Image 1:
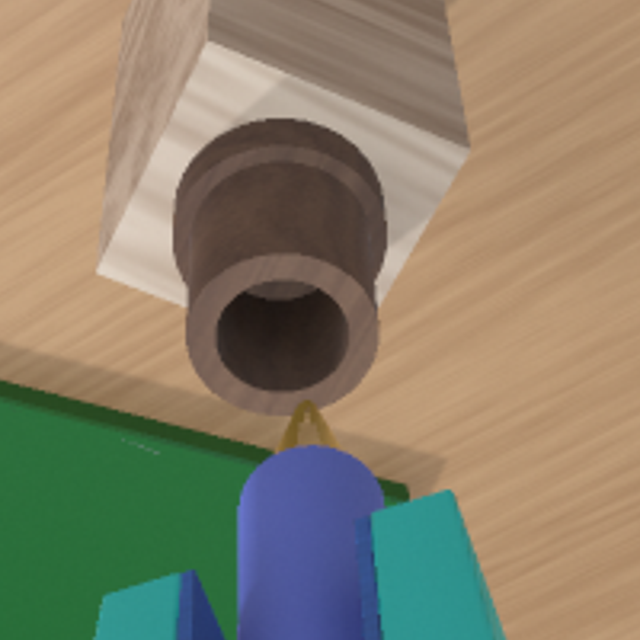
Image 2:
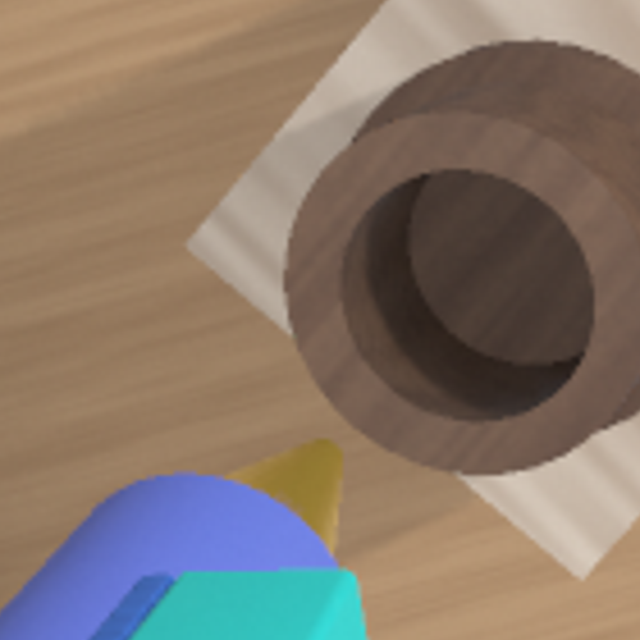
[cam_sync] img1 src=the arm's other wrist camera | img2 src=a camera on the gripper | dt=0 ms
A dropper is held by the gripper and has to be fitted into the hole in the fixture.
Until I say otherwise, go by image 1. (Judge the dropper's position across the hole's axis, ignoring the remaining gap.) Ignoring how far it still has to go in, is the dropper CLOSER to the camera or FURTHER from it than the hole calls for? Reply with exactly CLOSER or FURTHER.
CLOSER

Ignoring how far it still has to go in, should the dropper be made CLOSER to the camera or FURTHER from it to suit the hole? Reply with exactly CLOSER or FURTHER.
FURTHER

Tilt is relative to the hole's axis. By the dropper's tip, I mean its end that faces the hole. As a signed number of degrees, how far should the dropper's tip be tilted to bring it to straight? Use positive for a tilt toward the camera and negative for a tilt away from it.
+9°

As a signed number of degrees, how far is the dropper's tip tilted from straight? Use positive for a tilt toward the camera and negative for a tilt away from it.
-9°
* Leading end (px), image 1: (306, 409)
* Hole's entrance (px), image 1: (282, 337)
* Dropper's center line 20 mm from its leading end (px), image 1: (311, 507)
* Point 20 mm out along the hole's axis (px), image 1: (285, 445)
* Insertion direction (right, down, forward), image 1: [0.02, -0.60, 0.80]
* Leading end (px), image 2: (323, 456)
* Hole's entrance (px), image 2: (468, 297)
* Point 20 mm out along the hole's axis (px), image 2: (395, 357)
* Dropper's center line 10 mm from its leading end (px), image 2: (270, 526)
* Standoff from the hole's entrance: 22.0 mm
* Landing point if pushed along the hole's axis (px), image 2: (410, 380)
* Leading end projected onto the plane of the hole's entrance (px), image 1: (301, 292)

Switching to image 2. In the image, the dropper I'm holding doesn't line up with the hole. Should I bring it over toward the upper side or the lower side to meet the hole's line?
upper

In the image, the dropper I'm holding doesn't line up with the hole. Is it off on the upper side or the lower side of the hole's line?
lower
